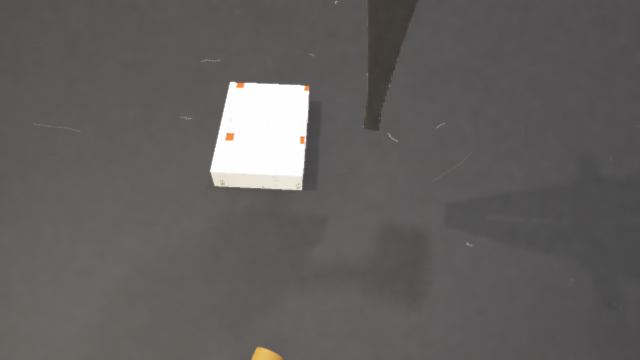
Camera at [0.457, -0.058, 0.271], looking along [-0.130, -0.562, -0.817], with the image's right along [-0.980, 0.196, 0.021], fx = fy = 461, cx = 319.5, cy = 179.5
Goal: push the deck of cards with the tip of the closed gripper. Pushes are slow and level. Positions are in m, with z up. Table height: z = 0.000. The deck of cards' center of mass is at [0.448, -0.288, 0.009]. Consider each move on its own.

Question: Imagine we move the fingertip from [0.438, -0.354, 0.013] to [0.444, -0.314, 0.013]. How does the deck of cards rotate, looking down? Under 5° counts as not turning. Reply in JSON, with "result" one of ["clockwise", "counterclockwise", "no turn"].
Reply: {"result": "no turn"}

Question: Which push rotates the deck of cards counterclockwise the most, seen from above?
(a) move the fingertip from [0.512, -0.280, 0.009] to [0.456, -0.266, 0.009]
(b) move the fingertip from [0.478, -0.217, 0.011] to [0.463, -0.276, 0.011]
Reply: (a)

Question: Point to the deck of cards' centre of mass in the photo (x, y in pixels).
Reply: [264, 133]

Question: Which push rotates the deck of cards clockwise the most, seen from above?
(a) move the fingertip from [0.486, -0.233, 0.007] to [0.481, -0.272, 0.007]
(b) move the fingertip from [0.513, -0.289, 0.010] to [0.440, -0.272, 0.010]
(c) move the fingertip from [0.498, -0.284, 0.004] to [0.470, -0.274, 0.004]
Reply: (a)
